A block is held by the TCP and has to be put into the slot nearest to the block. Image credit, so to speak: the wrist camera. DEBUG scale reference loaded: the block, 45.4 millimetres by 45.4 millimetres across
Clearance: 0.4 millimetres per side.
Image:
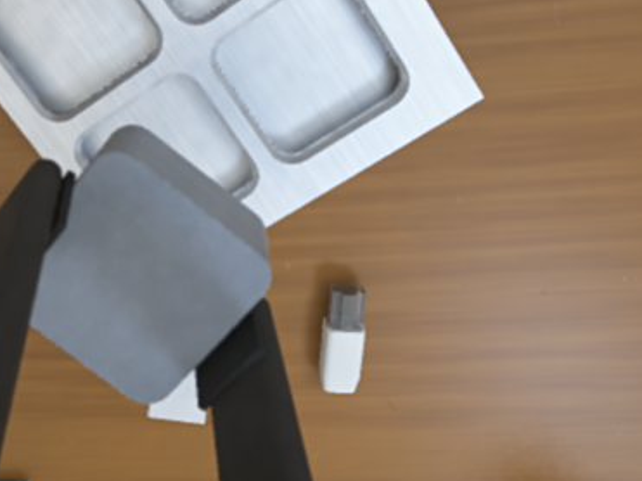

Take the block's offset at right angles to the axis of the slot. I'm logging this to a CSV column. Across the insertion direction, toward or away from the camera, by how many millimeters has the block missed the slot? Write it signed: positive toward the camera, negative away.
4.8
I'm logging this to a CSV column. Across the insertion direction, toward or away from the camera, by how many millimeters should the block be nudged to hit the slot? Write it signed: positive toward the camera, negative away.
-4.8
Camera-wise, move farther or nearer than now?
Farther
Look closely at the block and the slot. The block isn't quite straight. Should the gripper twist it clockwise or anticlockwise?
clockwise
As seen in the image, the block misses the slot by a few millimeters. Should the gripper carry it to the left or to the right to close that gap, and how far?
To the right, 1.0 mm
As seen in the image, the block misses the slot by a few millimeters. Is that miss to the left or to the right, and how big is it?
To the left, 1.0 mm
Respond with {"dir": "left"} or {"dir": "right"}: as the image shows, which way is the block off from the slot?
{"dir": "left"}
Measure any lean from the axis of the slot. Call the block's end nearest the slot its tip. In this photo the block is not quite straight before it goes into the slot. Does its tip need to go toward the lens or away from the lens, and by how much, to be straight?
Toward the lens, 3°
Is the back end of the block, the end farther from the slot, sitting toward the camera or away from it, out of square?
Toward the camera
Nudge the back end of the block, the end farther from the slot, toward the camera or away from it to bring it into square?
Away from it
